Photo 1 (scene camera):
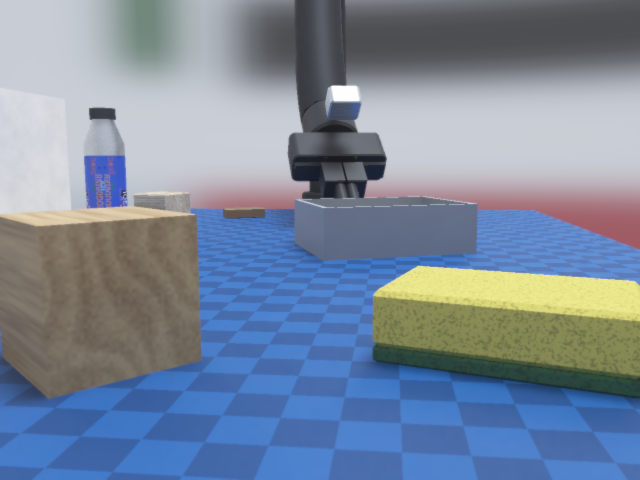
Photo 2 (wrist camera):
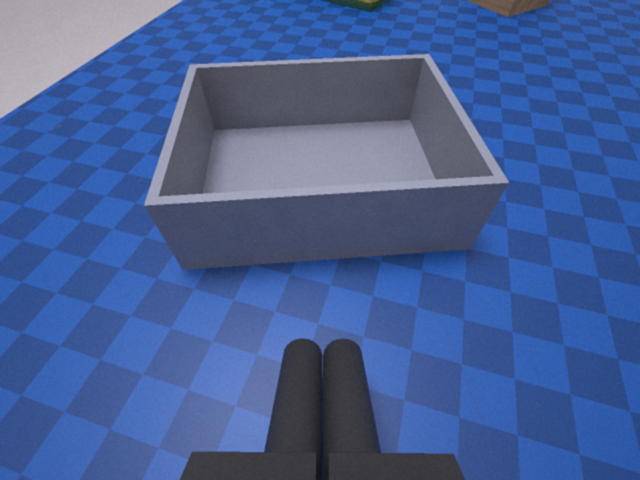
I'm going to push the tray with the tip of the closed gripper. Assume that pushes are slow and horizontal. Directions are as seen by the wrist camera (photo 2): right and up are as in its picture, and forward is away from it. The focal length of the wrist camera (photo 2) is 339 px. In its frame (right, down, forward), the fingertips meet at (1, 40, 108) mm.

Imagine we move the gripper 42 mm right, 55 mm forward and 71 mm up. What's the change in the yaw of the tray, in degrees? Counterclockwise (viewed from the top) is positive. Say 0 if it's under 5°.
27

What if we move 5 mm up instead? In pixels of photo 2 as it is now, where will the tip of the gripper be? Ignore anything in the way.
(321, 351)

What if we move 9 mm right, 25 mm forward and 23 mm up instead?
(344, 283)

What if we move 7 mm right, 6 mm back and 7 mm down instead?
(347, 396)
